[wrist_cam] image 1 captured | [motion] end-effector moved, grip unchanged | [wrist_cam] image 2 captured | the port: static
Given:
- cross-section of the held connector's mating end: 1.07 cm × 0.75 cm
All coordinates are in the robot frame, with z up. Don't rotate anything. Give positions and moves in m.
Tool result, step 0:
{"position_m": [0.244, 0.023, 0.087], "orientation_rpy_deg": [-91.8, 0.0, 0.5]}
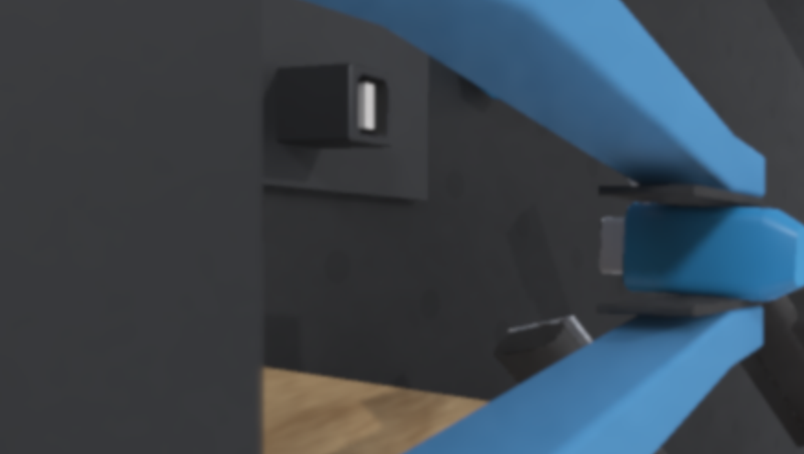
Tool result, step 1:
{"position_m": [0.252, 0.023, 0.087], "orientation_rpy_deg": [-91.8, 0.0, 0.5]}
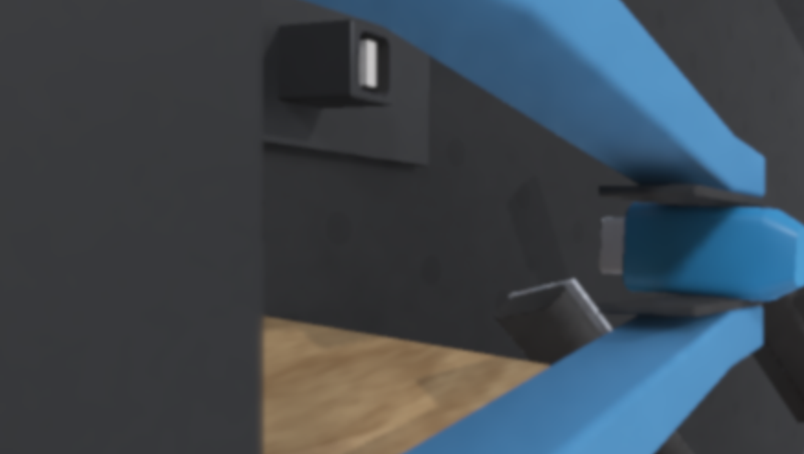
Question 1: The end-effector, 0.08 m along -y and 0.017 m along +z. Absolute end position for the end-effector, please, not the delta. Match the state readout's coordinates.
[0.252, -0.057, 0.104]

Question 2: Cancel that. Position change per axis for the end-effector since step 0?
[0.008, 0.000, 0.000]
